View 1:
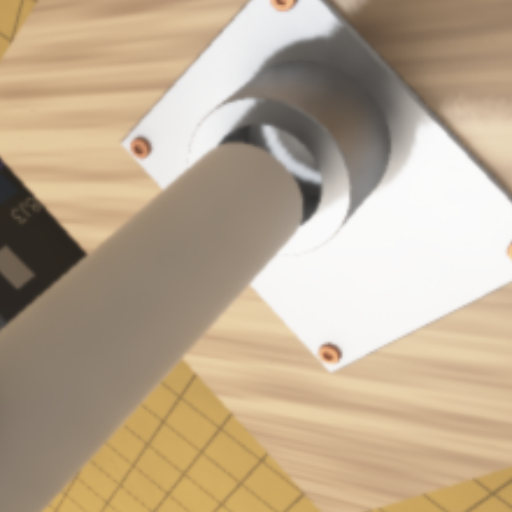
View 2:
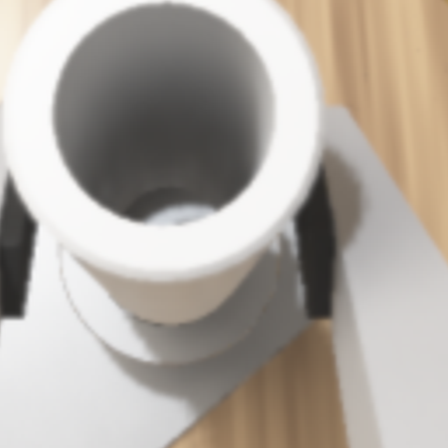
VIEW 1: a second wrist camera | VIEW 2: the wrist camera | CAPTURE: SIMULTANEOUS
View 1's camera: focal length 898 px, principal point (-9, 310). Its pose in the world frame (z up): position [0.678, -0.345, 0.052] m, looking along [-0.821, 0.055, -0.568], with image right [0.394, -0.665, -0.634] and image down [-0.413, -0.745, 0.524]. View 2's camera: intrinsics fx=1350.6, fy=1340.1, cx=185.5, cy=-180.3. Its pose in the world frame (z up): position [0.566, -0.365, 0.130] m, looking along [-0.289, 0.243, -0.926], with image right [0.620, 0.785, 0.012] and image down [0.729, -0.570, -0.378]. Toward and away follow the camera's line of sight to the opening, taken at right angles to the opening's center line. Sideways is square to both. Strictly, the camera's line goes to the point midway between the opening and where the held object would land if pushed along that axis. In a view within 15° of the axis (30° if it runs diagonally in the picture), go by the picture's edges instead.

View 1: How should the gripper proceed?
It's lined up and straight, so slide it straight in.

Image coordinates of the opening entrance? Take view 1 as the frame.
(264, 180)

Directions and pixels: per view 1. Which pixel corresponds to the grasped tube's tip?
(244, 198)

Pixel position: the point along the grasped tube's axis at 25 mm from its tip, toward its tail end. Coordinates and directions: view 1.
(185, 256)

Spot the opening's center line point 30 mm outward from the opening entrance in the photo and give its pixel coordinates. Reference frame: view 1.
(195, 246)

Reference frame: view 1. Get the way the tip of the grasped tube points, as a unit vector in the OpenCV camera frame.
[0.63, -0.53, 0.57]

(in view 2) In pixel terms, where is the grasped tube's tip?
(169, 241)

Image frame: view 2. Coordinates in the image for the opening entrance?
(169, 246)

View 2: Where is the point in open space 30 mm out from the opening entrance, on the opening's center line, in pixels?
(170, 230)

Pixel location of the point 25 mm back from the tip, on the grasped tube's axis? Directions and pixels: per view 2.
(169, 227)

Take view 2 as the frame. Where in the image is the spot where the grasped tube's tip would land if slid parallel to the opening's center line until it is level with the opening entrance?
(169, 246)

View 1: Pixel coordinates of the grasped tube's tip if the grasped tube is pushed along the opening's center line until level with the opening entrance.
(264, 180)
